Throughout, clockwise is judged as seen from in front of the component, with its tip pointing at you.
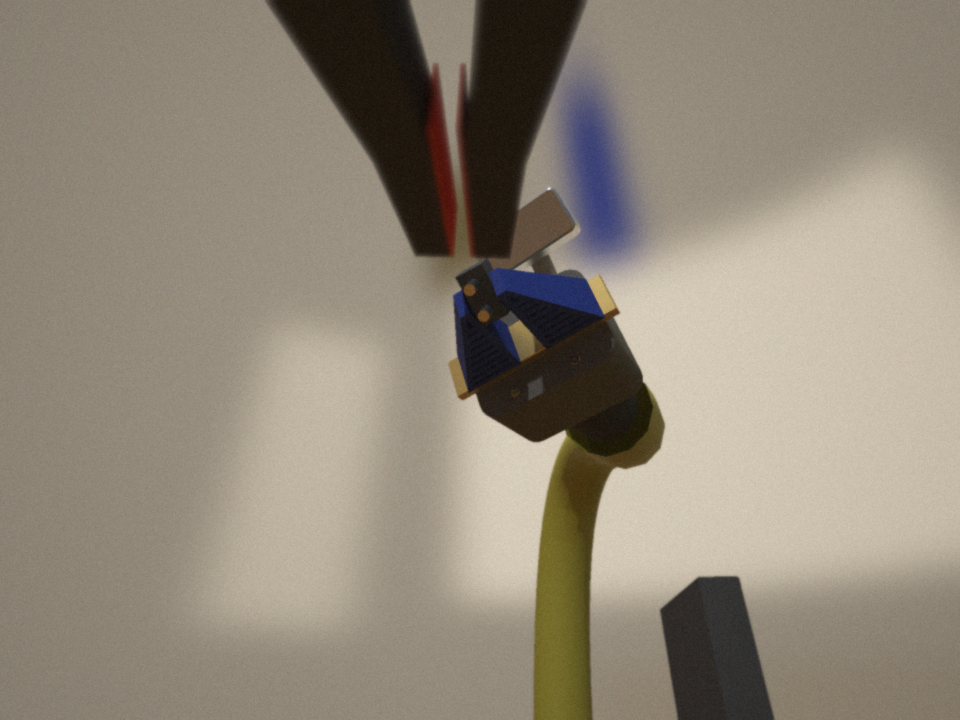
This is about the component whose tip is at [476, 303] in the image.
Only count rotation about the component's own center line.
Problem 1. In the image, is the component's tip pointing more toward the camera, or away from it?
toward
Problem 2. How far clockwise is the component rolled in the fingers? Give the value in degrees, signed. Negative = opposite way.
4
